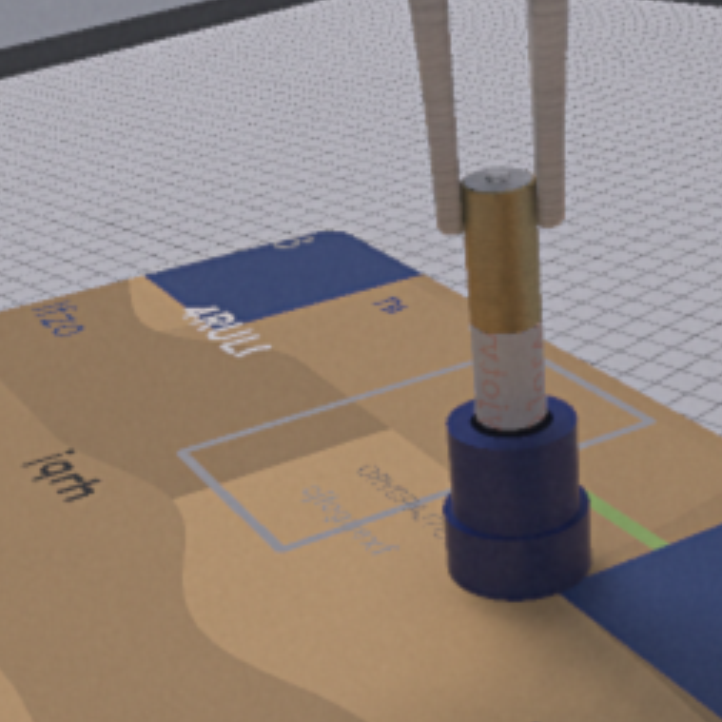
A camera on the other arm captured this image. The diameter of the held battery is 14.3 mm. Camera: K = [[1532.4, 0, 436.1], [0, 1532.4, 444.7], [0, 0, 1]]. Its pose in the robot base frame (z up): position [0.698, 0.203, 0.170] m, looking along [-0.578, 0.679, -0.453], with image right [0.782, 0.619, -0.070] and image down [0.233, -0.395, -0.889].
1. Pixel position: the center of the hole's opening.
(511, 419)

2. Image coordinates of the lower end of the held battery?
(511, 413)

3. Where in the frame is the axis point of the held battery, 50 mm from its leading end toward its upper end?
(498, 178)

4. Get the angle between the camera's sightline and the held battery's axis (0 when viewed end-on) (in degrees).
61 deg

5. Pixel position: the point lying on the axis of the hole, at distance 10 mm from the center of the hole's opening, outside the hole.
(509, 374)

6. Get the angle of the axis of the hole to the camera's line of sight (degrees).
64 deg

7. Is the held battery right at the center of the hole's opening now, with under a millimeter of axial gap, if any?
Yes

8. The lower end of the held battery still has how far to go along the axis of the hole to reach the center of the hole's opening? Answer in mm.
0.5 mm

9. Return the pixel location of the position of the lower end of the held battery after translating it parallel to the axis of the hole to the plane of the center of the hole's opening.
(511, 415)

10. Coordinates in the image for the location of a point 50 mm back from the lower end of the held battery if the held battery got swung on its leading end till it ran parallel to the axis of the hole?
(498, 174)

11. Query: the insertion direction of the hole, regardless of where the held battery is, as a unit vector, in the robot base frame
[0.00, 0.00, -1.00]

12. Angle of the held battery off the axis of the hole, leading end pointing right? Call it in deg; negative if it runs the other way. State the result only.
0

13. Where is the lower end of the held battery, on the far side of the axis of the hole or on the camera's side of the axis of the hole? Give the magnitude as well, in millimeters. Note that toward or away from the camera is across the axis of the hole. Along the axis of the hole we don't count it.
Far side, 1.6 mm

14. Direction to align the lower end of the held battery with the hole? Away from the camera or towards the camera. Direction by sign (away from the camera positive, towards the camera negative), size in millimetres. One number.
-1.6

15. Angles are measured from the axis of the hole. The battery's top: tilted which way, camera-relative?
Toward the camera.

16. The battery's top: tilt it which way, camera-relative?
Away from the camera.

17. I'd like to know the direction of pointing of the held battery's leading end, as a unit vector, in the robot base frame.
[-0.03, 0.04, -1.00]
